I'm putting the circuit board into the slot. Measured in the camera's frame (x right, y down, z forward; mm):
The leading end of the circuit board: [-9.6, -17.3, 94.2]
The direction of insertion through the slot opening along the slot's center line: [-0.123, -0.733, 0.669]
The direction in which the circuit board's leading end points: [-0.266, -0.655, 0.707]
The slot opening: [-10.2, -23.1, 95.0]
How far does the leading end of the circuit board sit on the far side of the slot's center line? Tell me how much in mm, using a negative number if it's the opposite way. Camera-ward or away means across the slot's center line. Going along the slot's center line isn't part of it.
3.3
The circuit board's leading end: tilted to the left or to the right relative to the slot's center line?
left
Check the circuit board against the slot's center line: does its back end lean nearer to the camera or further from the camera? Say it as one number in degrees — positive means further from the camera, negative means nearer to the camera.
-5
